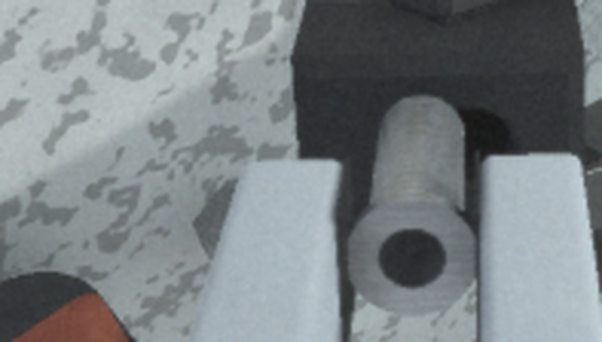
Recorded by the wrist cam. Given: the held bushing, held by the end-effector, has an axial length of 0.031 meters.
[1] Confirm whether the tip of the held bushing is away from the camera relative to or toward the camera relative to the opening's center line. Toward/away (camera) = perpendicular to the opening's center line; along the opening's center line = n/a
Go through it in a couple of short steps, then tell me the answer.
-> Tip at (421, 134), opening at (471, 148)
Gap along the axis ≈ 4.6 mm
Pushed straight in, it lands at (422, 118)
Its miss has a component of 28.4 px toward the camera
Scale that way ≈ 7.07 px/mm
Offset = 28.4 / 7.07 = 4.0 mm
Answer: Toward
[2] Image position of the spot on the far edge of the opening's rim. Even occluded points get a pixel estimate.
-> (470, 185)
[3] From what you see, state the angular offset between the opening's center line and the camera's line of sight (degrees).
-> 26 degrees
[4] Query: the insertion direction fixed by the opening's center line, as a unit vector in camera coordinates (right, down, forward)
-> [-0.09, -0.37, 0.92]
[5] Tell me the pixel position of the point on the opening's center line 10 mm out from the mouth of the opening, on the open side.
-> (471, 183)
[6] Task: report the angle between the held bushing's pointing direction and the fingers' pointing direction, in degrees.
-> 0 degrees
